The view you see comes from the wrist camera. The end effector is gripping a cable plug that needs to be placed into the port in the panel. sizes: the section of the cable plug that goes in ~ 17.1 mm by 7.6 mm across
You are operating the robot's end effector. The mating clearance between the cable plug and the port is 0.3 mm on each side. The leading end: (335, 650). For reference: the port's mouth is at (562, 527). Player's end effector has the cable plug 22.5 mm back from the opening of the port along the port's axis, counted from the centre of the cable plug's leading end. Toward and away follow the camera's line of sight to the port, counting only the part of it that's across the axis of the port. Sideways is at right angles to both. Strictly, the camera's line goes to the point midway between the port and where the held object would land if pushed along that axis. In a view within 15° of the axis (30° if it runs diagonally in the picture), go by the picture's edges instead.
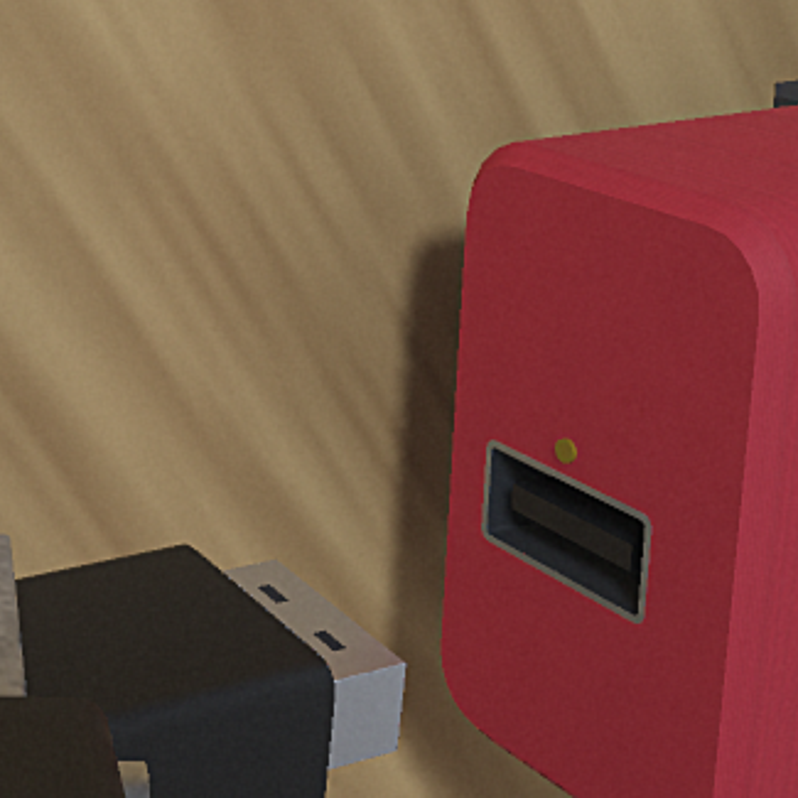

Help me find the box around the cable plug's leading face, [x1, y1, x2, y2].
[270, 557, 408, 751]

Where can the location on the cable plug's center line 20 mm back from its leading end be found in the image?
(115, 704)

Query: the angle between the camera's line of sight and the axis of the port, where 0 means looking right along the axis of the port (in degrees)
50°

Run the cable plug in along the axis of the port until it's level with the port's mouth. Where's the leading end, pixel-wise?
(555, 593)

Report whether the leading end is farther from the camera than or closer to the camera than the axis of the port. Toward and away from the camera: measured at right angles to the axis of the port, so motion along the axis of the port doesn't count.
farther

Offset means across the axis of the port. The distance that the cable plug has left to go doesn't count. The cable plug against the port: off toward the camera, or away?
away

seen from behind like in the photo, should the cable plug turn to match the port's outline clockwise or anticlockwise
anticlockwise
